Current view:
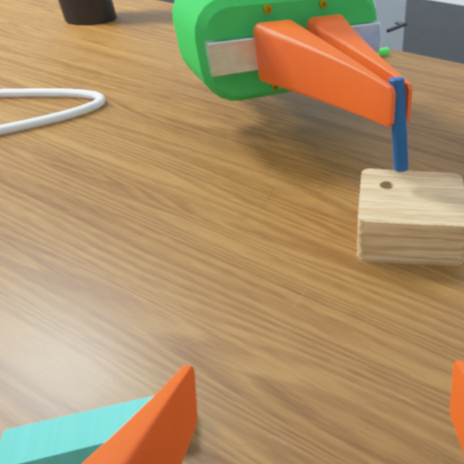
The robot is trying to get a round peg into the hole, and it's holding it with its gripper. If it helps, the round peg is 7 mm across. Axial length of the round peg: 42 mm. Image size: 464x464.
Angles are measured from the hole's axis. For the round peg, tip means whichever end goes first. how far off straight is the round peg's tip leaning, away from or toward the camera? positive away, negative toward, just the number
-8°
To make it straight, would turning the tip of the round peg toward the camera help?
No
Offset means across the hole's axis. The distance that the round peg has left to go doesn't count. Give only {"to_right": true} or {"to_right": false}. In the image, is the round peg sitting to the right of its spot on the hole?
{"to_right": true}
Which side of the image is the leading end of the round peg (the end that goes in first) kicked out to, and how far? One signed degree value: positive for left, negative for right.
-8°
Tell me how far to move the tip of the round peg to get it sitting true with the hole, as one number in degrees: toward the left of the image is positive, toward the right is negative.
8°
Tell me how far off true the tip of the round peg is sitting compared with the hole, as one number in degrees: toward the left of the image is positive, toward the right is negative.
-8°
